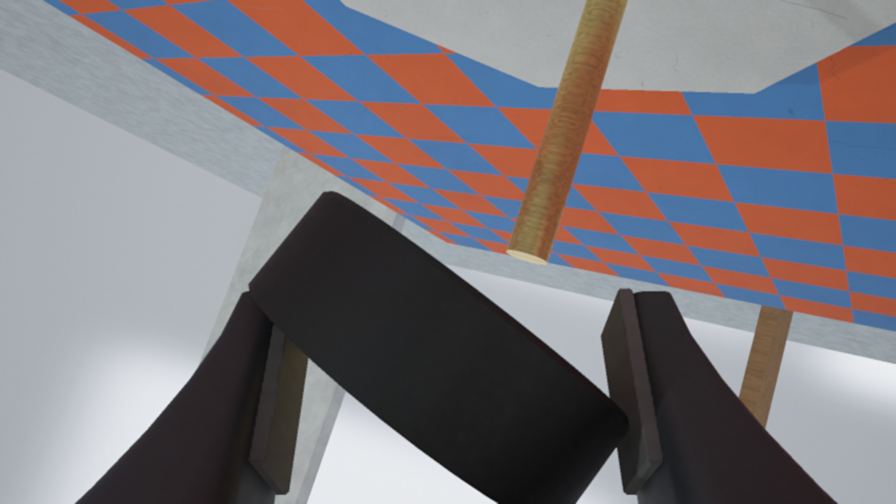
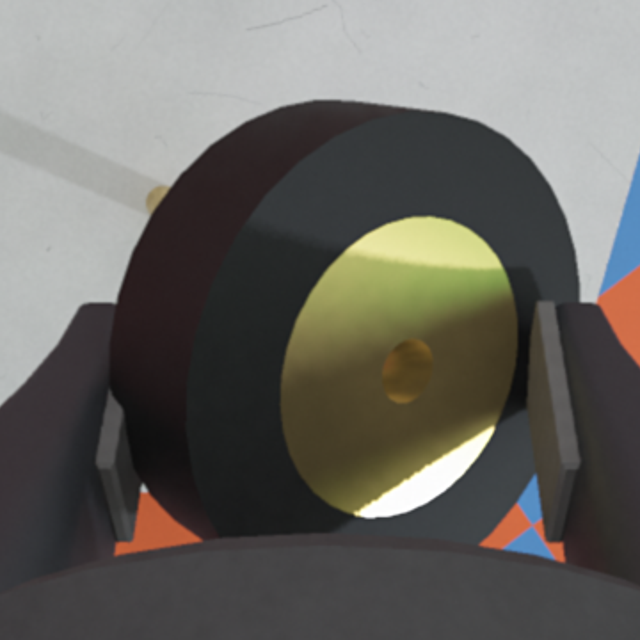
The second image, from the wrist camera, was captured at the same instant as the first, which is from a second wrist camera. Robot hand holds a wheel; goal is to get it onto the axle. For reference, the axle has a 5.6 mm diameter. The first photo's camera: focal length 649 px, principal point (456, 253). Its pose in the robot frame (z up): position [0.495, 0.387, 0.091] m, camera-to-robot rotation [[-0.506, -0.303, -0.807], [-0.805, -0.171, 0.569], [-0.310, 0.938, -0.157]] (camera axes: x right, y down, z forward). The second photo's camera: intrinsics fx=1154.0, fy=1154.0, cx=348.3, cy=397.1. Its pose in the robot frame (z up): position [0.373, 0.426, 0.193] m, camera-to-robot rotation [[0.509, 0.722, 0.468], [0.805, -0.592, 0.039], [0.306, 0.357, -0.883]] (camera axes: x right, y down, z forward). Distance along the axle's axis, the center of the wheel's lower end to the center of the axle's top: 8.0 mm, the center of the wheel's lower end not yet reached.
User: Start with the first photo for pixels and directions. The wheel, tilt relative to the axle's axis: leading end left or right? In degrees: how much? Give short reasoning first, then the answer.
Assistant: Leading end at (475, 305)
10 mm back along its center line: (428, 366)
If it were straight, that would be at (451, 379)
The difference has a component of 26.1 px left
At about 7.79 px/mm, that's 26.1 / 7.79 = 3.4 mm
Its tail end leans asin(3.4 / 10) = 20° that way, so its leading end points right
Final answer: 20° right

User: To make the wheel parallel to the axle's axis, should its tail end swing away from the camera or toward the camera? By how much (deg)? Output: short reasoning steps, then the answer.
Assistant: If it were straight, the wheel would be seen about 85° from end-on
It's seen about 87° from end-on
Its tail end leans 87 - 85 = 2° away from the camera, so its leading end points toward the camera
Final answer: 2° toward

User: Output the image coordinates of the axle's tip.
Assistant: (526, 257)

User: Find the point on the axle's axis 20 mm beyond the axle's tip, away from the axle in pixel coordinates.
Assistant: (480, 406)

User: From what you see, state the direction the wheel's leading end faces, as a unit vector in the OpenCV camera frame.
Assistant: [0.61, -0.79, 0.10]

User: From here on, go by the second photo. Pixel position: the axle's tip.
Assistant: (257, 321)

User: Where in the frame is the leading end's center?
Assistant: (316, 335)

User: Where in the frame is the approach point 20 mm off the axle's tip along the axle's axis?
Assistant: (306, 385)

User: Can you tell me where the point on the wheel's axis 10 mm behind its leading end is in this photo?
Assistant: (375, 358)

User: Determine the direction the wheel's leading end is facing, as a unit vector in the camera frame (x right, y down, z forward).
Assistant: [-0.61, -0.27, 0.75]

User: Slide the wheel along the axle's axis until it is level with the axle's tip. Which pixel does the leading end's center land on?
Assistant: (296, 313)

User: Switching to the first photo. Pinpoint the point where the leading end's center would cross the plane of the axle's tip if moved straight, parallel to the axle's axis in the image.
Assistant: (493, 247)

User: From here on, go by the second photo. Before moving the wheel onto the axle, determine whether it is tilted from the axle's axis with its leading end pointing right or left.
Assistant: Left

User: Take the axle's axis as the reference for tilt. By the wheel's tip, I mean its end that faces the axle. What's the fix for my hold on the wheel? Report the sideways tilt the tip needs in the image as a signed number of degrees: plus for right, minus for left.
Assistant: 20°
